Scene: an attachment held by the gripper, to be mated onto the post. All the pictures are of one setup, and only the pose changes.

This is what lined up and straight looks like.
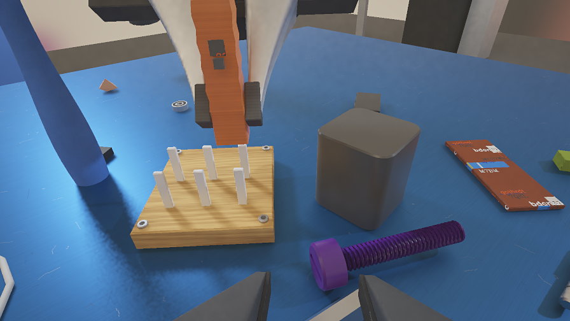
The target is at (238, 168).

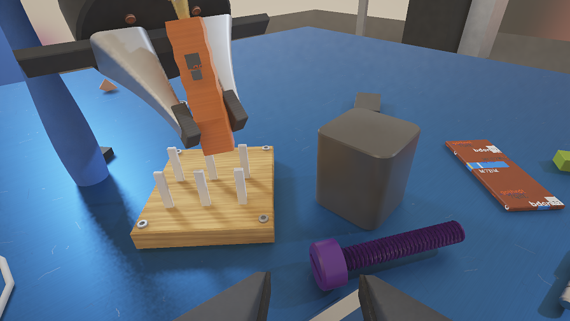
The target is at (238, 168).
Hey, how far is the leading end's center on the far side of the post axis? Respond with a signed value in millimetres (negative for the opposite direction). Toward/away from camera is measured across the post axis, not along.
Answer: 5.5
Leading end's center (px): (220, 148)
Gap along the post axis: 11.0 mm

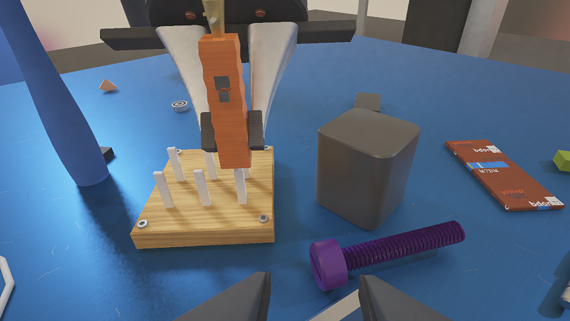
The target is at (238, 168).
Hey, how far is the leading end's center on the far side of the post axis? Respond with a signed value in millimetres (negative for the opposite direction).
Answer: -0.1
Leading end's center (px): (237, 161)
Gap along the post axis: 4.6 mm

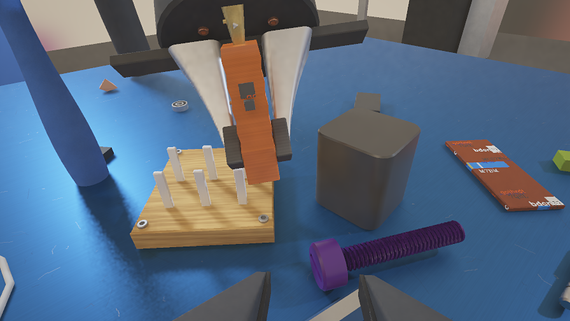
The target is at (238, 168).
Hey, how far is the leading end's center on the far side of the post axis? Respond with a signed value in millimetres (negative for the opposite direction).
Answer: -14.1
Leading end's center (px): (263, 176)
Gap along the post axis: 3.4 mm

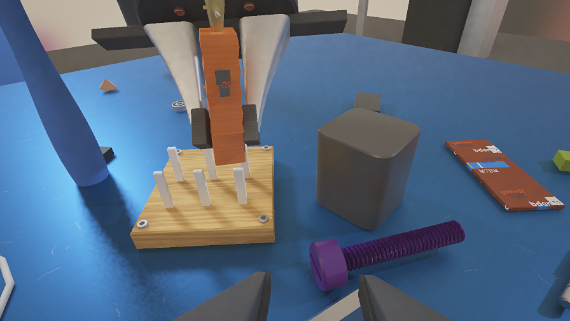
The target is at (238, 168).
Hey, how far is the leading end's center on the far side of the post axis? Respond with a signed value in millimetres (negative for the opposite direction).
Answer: 1.6
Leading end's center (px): (229, 157)
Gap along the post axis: 6.9 mm
